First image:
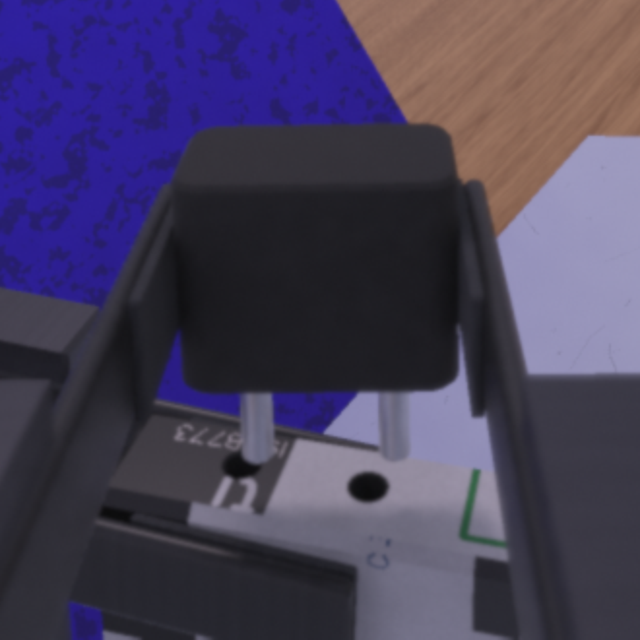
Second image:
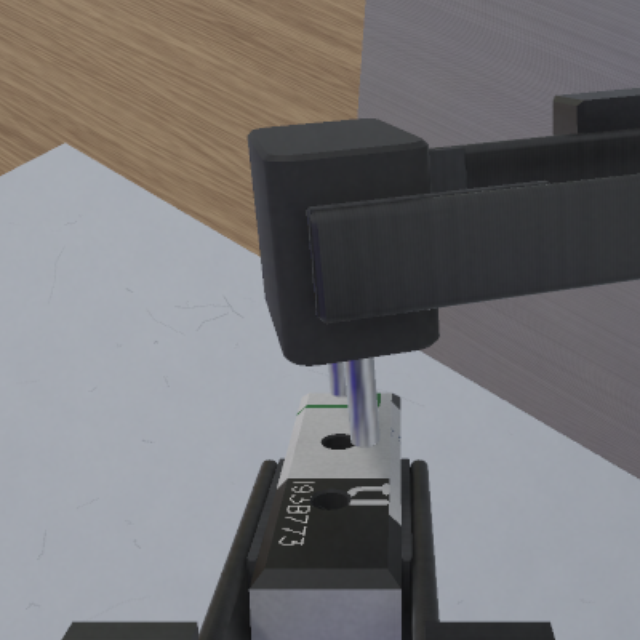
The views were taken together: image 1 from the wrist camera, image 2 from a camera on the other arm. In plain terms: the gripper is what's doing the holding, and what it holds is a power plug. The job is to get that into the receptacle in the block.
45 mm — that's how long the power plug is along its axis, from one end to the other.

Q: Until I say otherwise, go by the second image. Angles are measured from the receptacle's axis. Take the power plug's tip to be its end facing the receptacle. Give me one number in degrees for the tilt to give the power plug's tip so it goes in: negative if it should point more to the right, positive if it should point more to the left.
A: +4°
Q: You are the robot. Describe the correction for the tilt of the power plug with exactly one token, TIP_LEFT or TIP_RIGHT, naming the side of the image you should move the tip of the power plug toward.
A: TIP_LEFT
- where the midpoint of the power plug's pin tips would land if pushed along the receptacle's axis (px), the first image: [327, 494]
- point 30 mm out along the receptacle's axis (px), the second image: [331, 281]
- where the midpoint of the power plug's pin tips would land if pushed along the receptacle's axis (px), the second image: [354, 455]
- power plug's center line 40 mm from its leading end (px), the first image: [318, 184]
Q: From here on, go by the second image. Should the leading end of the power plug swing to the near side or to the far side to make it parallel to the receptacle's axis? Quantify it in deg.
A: near side, 1°
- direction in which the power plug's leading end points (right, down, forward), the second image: [0.07, 0.96, 0.26]
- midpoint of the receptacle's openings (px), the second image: [335, 468]
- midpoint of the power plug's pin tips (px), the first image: [326, 454]
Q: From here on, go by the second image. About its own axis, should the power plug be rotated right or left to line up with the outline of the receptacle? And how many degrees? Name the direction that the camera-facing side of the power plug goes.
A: left, 14°
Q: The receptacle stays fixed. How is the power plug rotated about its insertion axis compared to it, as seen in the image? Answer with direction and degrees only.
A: counterclockwise 14 degrees
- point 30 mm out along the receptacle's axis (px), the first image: [297, 291]
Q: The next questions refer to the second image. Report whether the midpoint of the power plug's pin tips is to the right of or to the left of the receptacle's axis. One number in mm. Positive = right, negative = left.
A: 3
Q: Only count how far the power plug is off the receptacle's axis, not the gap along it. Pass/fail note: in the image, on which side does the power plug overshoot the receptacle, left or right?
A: Right
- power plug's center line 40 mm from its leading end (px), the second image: [332, 165]
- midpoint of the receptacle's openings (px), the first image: [304, 475]
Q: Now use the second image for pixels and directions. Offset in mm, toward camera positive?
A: -4 mm
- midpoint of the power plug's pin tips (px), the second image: [353, 416]
